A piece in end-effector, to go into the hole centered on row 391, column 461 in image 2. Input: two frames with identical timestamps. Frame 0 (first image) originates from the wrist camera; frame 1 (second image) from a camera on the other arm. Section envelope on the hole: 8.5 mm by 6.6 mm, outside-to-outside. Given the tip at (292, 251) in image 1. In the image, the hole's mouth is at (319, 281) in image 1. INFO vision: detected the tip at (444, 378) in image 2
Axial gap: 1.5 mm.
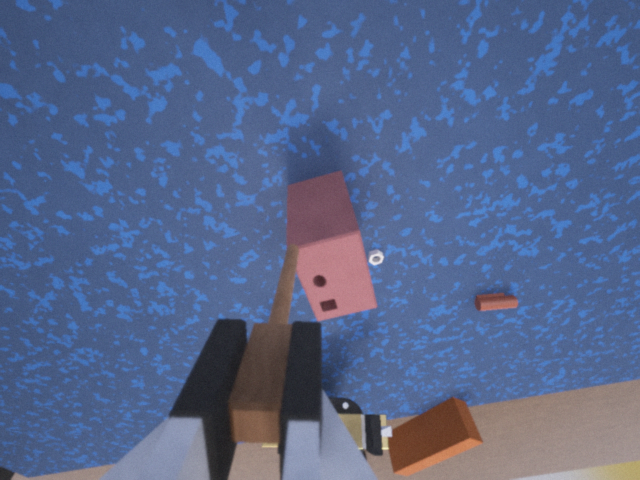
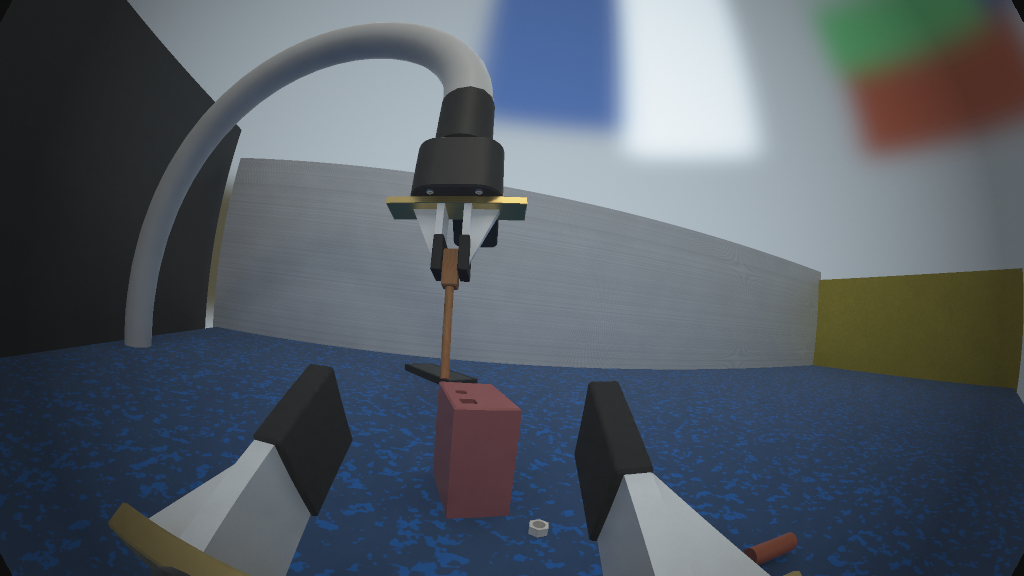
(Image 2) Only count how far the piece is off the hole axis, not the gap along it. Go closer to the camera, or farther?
Closer.

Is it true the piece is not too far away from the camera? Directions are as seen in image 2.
No

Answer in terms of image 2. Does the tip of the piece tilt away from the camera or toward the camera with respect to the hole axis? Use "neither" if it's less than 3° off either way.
toward

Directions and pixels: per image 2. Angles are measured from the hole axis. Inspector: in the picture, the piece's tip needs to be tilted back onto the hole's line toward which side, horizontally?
Left

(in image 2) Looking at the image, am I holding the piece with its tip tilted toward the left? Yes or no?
No

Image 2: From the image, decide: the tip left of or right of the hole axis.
left

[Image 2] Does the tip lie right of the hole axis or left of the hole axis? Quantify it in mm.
left, 10.5 mm

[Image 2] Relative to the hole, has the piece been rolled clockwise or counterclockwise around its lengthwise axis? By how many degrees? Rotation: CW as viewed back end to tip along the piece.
clockwise, 18°

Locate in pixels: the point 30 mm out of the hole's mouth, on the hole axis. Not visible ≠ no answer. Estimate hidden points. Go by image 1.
(324, 332)

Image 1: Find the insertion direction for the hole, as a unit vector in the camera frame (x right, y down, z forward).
[-0.07, -0.60, 0.80]

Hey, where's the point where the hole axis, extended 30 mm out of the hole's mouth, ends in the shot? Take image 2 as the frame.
(466, 339)

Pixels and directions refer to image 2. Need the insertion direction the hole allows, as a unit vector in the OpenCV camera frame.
[-0.11, 0.99, -0.06]

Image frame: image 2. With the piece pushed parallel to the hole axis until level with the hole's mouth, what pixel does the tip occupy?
(444, 381)

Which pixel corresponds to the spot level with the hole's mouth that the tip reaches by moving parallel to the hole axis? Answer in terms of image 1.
(292, 249)

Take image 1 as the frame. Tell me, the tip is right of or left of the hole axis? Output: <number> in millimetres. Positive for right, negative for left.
-11.7

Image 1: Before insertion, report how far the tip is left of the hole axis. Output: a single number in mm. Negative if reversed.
11.7
